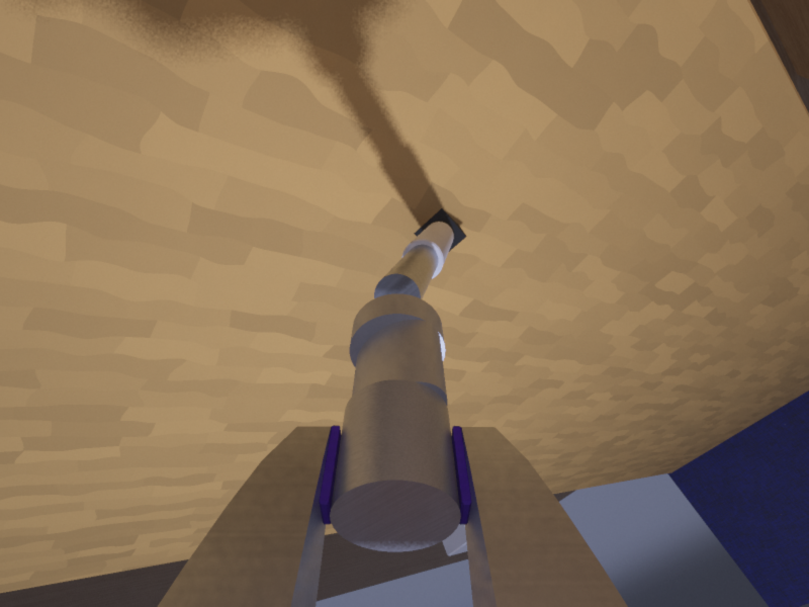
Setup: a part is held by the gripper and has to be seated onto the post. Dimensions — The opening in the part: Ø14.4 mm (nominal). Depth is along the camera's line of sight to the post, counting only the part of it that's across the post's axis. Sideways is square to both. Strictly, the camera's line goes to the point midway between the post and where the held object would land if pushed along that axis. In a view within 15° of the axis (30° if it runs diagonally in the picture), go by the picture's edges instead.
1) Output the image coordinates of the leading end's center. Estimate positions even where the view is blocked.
(397, 330)

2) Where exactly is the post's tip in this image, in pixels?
(397, 296)

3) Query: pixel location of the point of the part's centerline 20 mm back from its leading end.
(396, 392)

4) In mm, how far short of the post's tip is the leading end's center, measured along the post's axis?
20.2 mm

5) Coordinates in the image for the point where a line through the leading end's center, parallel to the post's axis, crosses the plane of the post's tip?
(410, 307)

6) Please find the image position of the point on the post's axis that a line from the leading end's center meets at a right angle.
(382, 318)

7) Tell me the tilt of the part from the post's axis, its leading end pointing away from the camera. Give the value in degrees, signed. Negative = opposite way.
-11

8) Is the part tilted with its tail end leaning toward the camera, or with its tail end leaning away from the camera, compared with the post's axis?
Away
